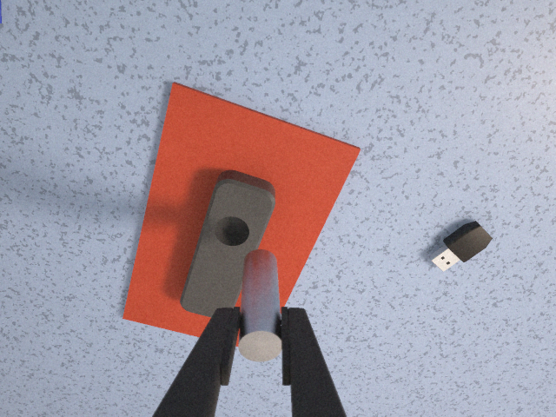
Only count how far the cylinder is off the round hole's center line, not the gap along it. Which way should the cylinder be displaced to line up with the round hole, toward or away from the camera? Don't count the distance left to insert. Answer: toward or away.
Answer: away

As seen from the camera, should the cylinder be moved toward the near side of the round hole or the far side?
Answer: far

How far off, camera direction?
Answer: 2.3 mm too close to the camera.

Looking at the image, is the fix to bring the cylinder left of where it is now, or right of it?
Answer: The fix is to bring it left.

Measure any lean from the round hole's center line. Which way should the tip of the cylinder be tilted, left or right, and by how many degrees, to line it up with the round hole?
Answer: Right, 2 degrees

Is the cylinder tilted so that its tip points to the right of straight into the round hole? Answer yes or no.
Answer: no
